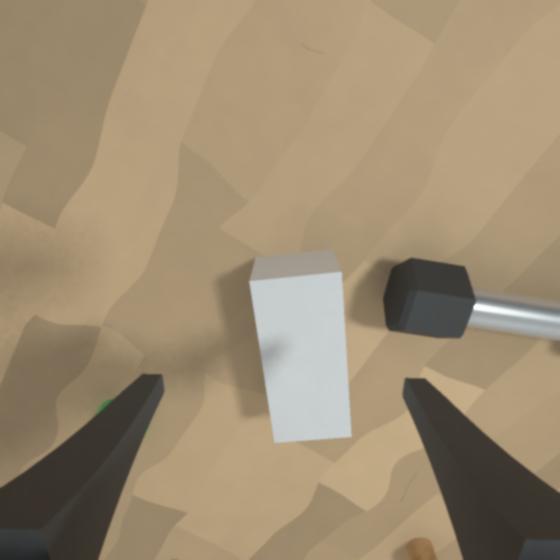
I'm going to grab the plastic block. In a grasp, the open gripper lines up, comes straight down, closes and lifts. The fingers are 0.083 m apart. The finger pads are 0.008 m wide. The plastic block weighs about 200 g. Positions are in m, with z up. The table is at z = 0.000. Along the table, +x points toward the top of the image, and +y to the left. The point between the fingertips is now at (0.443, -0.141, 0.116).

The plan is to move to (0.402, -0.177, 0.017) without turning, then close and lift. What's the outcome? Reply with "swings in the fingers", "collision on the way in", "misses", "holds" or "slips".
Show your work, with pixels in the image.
Open fingertips: (275, 341) and (405, 343)
Their height above the table: 0.017 m
Way in: a finger hits the plastic block at (265, 367).
Answer: collision on the way in
